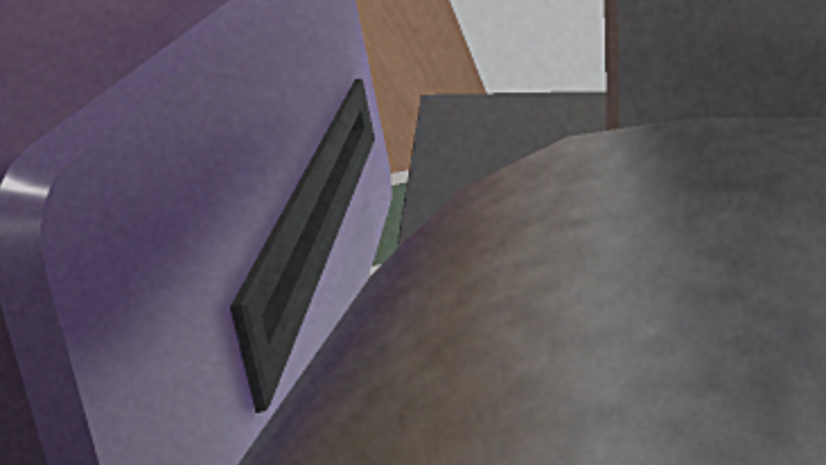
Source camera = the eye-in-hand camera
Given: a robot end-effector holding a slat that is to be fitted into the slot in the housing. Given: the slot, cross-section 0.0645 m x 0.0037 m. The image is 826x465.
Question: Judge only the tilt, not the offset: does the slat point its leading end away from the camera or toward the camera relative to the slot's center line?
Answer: toward
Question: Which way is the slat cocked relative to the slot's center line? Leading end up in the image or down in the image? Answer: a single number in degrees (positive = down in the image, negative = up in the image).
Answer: -10
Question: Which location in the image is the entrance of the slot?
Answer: (329, 198)
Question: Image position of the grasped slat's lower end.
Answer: (409, 172)
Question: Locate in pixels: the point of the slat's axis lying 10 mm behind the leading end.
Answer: (484, 169)
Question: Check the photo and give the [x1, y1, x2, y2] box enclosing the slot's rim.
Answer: [264, 106, 368, 350]
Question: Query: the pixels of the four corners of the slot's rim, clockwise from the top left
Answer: (364, 106), (368, 127), (272, 350), (264, 318)
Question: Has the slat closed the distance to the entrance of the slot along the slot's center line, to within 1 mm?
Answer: no
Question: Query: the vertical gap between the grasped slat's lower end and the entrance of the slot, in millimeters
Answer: 10.5 mm
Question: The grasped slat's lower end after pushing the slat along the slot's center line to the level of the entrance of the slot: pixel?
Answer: (329, 189)
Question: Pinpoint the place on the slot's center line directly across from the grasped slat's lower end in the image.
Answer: (410, 181)
